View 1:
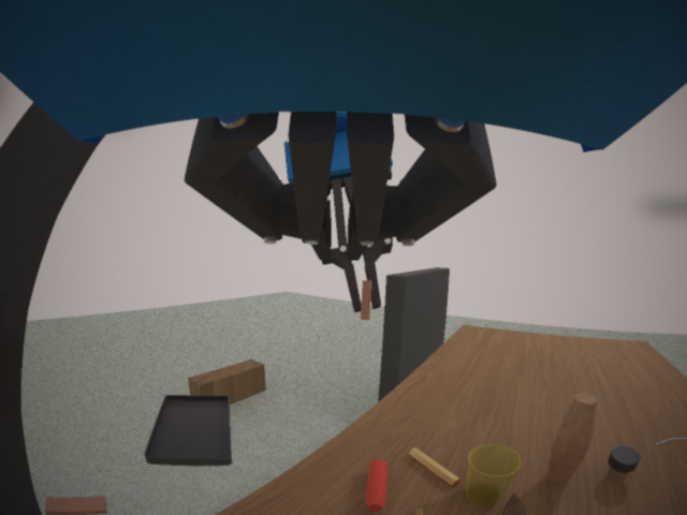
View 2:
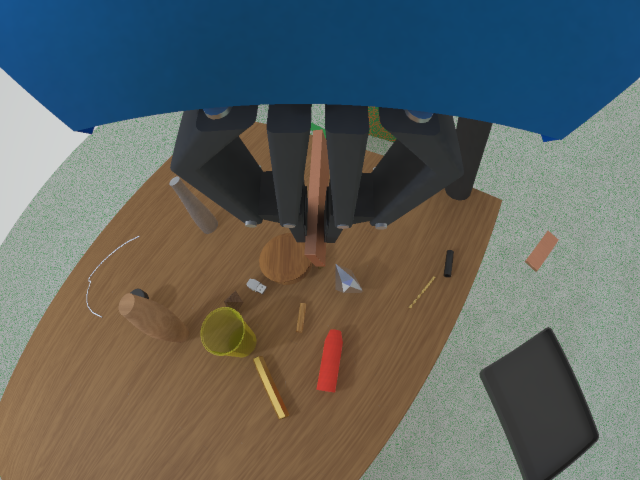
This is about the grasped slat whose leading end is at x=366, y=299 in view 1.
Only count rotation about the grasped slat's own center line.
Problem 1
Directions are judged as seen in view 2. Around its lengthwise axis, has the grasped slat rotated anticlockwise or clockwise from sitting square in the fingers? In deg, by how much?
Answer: 13 degrees anticlockwise
